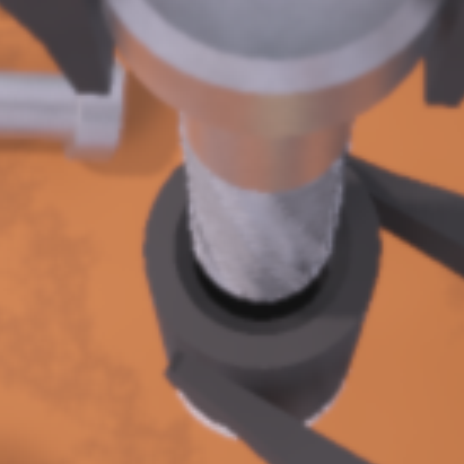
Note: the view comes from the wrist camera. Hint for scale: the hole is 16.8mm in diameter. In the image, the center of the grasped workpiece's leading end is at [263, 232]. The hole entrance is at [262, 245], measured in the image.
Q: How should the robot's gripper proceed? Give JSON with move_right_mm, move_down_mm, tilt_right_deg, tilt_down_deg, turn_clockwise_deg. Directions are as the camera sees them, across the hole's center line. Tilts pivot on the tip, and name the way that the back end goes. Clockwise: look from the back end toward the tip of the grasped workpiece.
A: {"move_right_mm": 0.0, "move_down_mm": -0.2, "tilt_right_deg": 0, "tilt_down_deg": 0, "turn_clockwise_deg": 0}
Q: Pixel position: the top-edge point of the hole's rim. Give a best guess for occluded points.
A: [264, 175]
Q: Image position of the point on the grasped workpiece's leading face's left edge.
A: [199, 232]
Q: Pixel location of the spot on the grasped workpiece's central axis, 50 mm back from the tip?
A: [269, 84]
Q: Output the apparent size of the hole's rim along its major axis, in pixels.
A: 143 px
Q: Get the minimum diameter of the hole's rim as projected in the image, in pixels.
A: 141 px
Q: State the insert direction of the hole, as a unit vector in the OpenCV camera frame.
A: [-0.05, 0.45, 0.89]
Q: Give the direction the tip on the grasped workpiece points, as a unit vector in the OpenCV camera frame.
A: [-0.05, 0.44, 0.89]
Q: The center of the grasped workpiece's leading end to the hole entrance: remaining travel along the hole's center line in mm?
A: Hard to tell when looking along the axis: roughly 0 to 20 mm. A look from the side would help.
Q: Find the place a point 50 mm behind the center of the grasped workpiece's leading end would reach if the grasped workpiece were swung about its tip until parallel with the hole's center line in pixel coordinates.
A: [268, 84]
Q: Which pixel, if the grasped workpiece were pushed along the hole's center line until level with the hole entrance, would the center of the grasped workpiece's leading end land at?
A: [262, 246]
